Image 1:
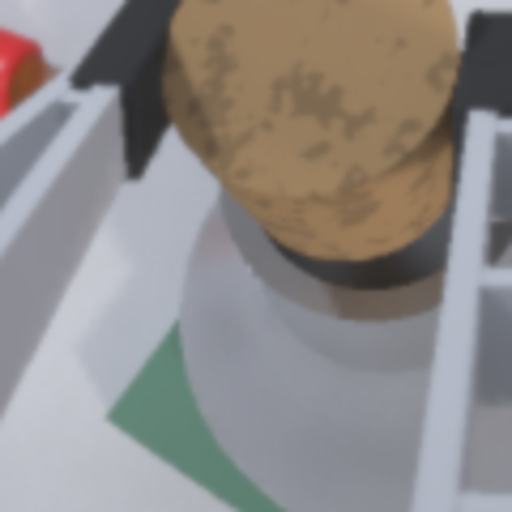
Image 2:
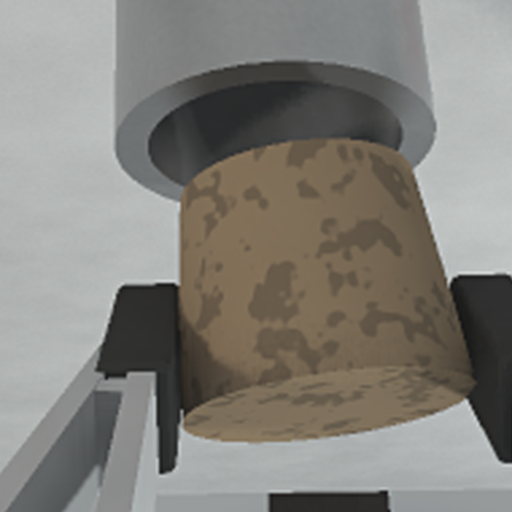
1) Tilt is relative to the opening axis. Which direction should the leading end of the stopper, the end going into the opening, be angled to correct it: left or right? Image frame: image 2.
right

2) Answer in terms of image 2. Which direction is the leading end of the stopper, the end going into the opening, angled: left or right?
left

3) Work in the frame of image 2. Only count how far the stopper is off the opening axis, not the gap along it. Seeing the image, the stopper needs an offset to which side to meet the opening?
The left

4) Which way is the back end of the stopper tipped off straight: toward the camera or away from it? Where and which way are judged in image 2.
The back end is tipped away from the camera.
